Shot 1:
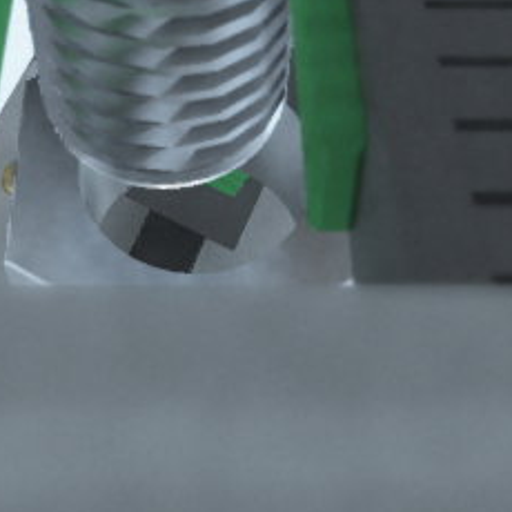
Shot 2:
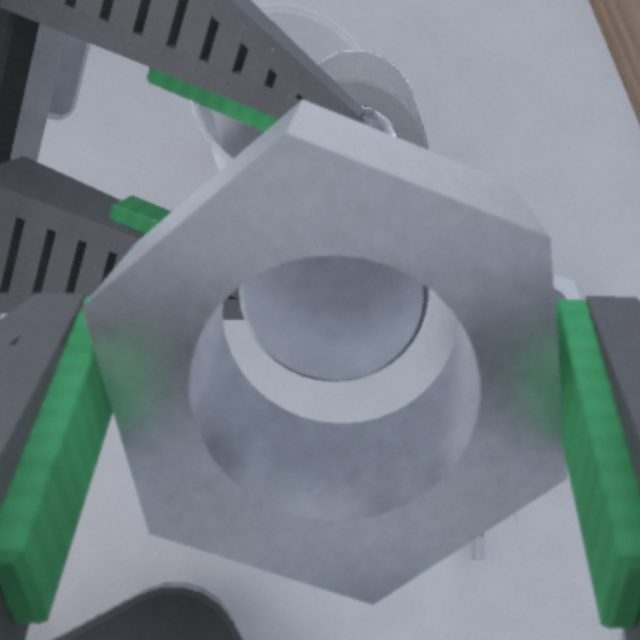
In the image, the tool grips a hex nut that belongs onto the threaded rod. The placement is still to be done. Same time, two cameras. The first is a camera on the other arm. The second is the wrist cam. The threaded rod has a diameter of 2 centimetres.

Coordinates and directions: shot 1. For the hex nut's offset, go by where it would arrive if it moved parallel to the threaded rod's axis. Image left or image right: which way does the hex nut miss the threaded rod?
Image right
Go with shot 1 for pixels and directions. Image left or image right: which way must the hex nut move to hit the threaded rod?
Image left
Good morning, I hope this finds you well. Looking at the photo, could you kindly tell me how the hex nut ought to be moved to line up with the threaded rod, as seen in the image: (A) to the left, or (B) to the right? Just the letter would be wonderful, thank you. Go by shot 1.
A
